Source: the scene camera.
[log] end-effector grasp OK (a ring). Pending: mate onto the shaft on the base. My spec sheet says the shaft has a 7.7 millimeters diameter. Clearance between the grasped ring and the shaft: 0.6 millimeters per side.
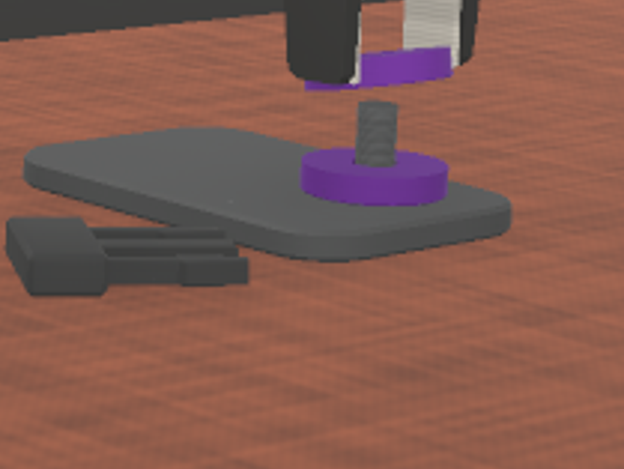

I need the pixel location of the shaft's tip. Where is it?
(378, 104)

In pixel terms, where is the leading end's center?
(379, 83)

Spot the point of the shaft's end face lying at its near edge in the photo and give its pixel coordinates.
(377, 108)

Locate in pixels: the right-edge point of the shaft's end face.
(398, 105)

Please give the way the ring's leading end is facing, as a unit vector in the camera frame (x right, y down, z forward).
[0.10, 0.99, 0.04]

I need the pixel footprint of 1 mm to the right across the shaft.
5.3

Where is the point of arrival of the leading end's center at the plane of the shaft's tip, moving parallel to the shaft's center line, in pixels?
(377, 108)

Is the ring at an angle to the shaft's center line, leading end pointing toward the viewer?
Yes

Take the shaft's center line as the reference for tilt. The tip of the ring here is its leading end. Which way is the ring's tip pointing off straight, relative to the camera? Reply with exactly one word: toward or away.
toward

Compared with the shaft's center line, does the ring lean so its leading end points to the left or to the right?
Right

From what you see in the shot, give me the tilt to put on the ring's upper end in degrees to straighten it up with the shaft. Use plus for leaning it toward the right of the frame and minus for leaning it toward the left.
8.9°

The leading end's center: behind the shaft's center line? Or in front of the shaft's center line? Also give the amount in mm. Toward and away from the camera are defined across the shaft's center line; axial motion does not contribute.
Can't tell exactly from this view: somewhere between 10.0 mm in front and 4.0 mm behind. A closer look or another angle would help.
